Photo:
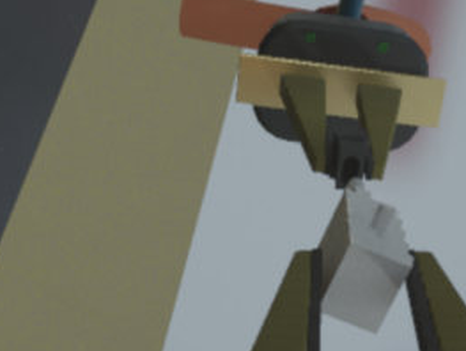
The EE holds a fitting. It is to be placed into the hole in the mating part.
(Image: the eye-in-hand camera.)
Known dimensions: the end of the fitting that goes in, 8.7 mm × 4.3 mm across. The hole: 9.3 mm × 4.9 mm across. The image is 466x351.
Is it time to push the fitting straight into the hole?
Not yet. Roll the fitting 16.3° counterclockwise, as seen from its tail end. Then slide it straight in.
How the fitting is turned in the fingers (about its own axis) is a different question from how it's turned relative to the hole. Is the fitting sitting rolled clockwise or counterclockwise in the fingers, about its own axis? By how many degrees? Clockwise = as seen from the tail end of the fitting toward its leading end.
23.5° clockwise
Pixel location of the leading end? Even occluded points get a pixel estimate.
[352, 192]
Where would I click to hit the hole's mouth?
[350, 171]
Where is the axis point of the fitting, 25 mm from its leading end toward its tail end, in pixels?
[357, 229]
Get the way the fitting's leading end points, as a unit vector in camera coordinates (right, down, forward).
[0.00, -0.29, 0.96]
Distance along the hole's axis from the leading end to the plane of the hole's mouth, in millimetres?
18.1 mm
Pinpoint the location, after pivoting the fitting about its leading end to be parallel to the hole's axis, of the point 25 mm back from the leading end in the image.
[357, 229]
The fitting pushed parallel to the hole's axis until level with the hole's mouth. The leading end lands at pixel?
[350, 171]
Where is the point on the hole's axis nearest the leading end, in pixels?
[352, 192]
